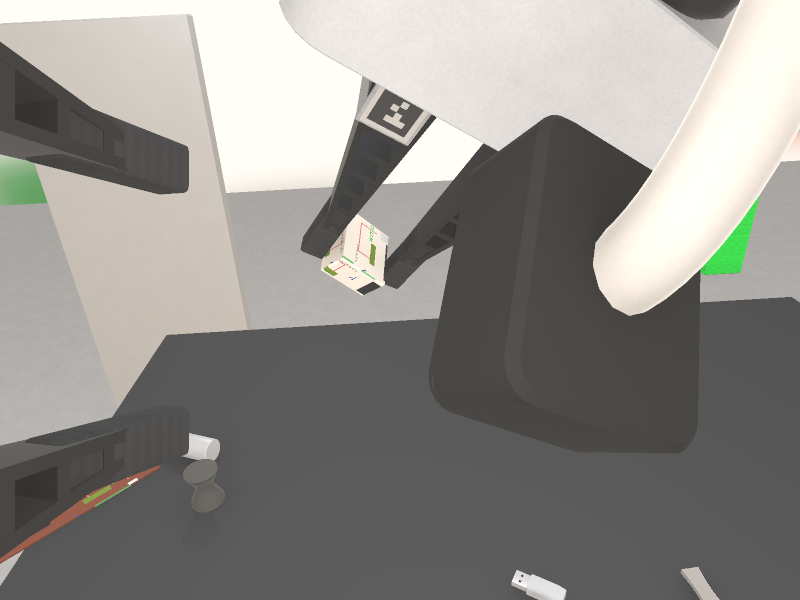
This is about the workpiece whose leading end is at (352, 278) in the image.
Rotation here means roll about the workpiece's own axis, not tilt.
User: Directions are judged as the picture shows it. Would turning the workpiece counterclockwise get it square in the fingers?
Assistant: yes
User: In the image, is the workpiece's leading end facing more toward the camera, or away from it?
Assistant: toward
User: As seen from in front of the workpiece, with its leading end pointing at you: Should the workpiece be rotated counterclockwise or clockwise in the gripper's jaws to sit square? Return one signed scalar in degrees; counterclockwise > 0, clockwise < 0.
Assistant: 17.7
